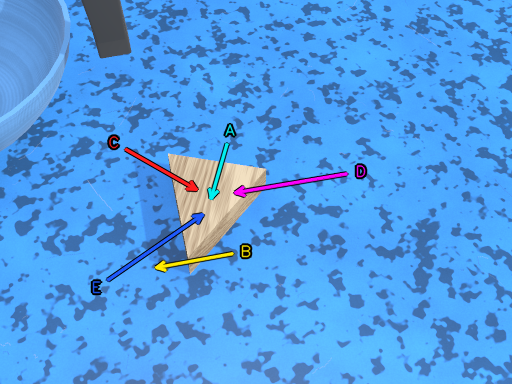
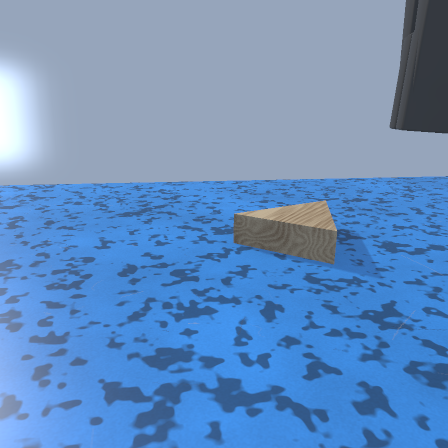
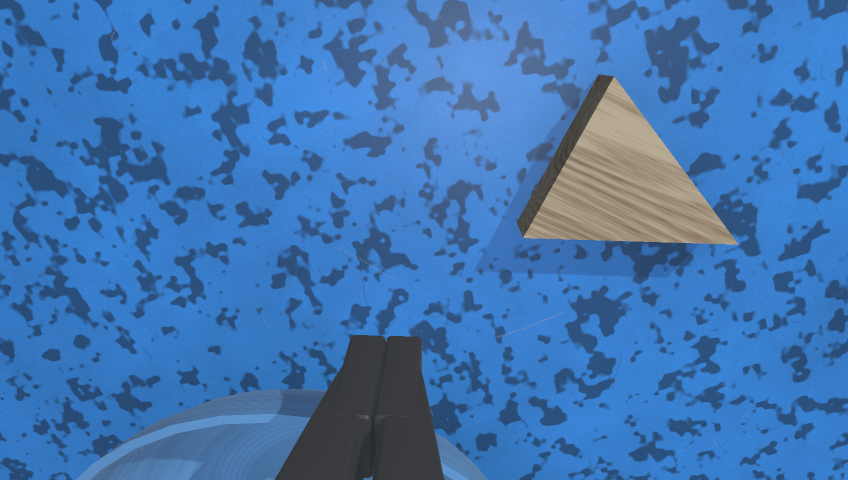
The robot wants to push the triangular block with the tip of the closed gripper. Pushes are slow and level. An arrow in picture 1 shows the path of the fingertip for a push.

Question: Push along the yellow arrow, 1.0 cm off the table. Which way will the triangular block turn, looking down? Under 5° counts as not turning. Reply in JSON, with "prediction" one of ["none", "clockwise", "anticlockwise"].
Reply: {"prediction": "clockwise"}
